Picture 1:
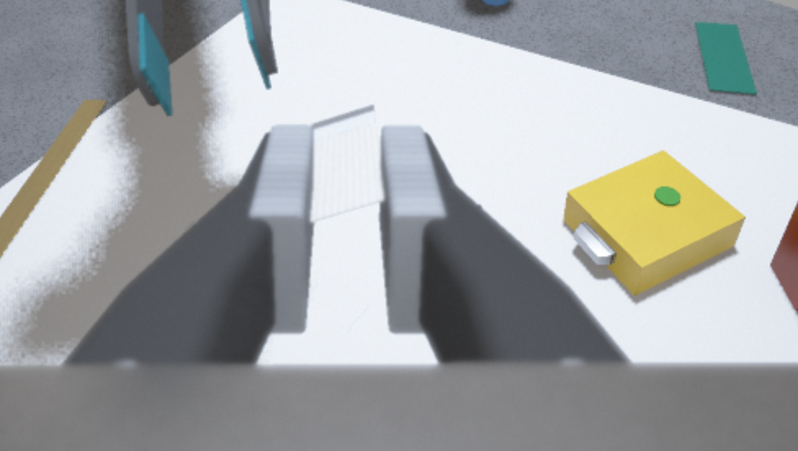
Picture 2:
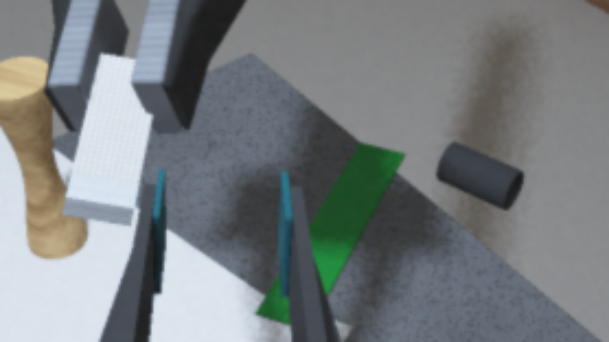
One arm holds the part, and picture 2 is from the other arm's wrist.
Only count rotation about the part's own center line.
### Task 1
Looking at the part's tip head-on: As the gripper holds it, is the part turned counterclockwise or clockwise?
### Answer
Clockwise

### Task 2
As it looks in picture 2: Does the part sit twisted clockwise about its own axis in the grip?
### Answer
Yes

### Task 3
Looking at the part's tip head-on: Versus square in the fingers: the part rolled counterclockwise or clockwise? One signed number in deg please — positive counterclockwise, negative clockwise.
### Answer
-19

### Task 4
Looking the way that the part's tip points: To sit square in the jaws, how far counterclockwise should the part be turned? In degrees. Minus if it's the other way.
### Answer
-19
